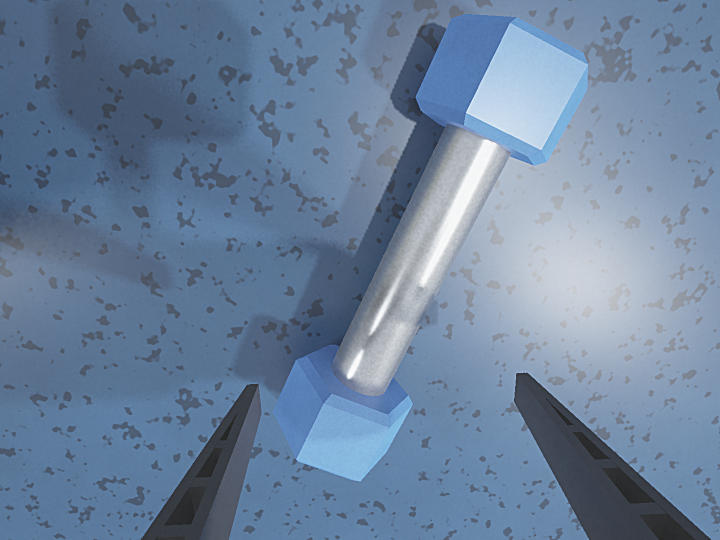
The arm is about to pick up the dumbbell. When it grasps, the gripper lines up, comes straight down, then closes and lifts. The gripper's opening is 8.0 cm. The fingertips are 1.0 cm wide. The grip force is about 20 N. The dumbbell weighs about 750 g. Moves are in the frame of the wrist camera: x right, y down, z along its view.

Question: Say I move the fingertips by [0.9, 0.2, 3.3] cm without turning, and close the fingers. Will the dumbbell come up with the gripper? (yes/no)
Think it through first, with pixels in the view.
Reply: Open fingertips: [300, 380] and [508, 372]
Their height above the table: 2.9 cm
Way in: a finger hits the dumbbell at [300, 399].
Answer: no
